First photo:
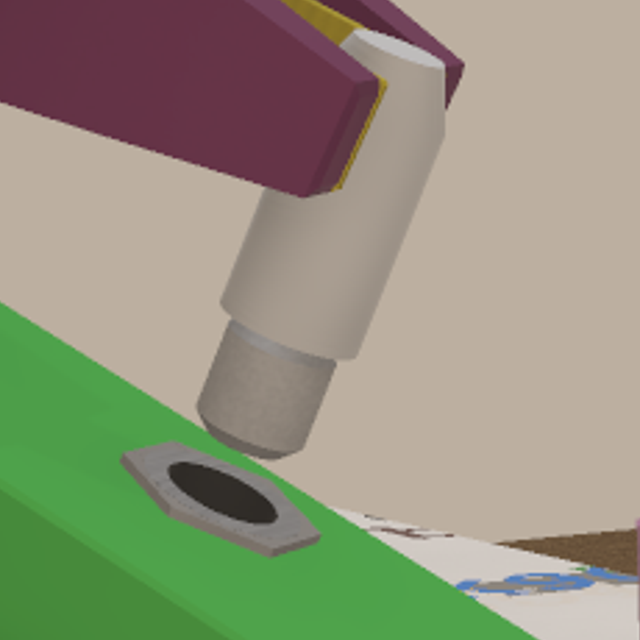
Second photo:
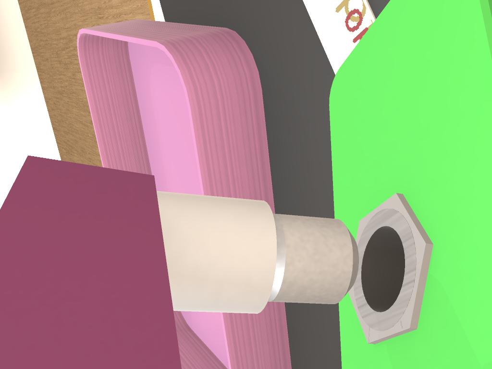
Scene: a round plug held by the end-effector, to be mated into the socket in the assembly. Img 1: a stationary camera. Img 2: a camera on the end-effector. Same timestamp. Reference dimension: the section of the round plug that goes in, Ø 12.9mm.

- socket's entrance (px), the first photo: [222, 493]
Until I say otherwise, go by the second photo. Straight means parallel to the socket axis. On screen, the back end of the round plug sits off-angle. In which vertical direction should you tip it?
Up
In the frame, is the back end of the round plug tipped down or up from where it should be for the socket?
down
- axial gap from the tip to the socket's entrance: 6.7 mm
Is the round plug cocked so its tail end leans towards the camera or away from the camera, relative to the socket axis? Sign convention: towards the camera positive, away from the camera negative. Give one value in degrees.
0
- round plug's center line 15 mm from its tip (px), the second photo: [251, 255]
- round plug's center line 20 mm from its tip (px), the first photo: [308, 278]
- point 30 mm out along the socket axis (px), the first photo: [330, 256]
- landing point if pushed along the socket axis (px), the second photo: [384, 266]
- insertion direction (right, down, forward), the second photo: [0.95, 0.15, 0.26]
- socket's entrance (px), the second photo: [381, 268]
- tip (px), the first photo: [243, 441]
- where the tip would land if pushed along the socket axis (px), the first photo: [219, 494]
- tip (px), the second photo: [345, 261]
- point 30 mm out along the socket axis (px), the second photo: [195, 244]
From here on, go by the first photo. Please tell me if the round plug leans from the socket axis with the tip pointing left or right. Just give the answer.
right
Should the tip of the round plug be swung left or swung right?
It should be swung left.
